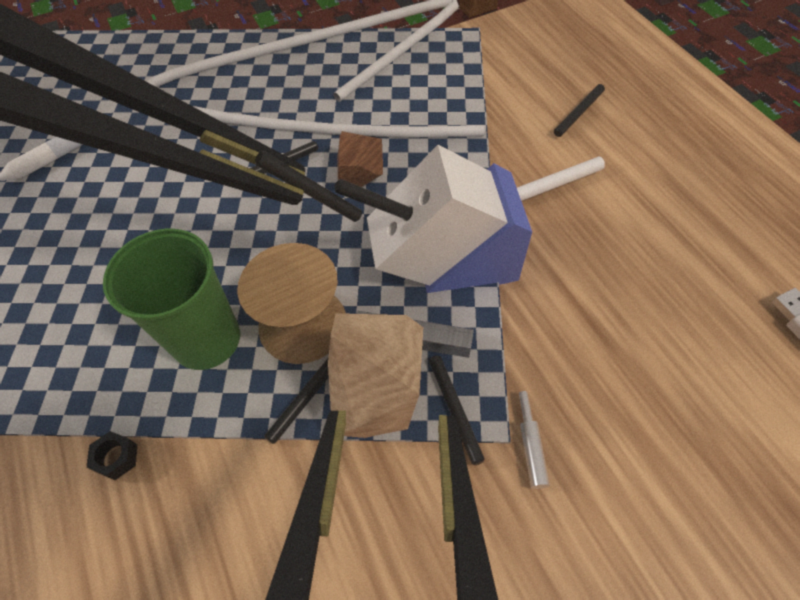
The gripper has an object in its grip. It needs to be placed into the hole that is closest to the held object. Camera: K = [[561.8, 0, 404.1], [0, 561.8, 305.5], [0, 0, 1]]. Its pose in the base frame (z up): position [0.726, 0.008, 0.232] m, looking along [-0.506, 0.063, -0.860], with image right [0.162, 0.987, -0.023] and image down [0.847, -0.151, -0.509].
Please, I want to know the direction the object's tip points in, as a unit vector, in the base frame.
[-0.01, 0.62, -0.78]
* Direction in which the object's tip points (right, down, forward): [0.63, 0.29, 0.72]

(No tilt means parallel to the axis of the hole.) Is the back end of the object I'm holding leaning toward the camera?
Yes.

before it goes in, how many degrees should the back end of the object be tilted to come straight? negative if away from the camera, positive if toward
-8.6°
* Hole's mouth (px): (392, 228)
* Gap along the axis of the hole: 21.4 mm
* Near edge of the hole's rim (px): (395, 229)

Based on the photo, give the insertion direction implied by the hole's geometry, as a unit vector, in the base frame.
[0.00, 0.77, -0.64]
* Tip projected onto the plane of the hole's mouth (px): (398, 231)
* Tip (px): (358, 216)
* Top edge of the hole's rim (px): (394, 221)

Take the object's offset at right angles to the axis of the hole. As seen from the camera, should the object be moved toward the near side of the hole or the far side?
far

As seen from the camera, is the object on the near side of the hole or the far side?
near
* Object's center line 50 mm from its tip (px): (259, 157)

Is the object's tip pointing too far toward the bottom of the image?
Yes
